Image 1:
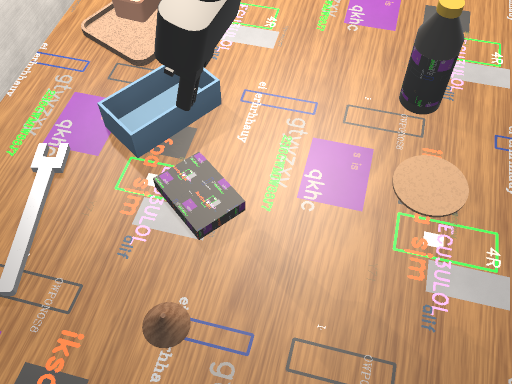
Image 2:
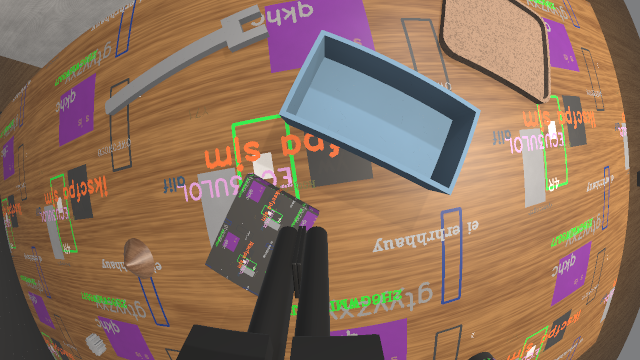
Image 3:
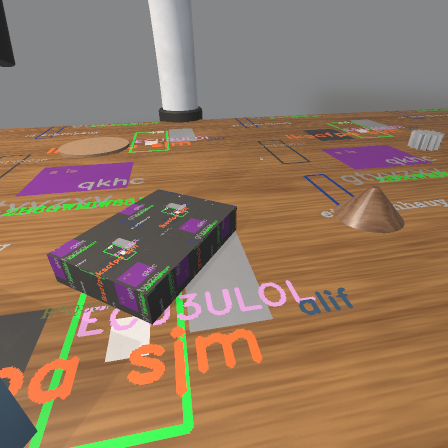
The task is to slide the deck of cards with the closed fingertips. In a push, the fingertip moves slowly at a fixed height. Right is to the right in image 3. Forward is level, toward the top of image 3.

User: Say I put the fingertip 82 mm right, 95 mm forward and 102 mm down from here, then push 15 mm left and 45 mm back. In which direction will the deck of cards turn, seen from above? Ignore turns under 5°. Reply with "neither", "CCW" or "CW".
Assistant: CW
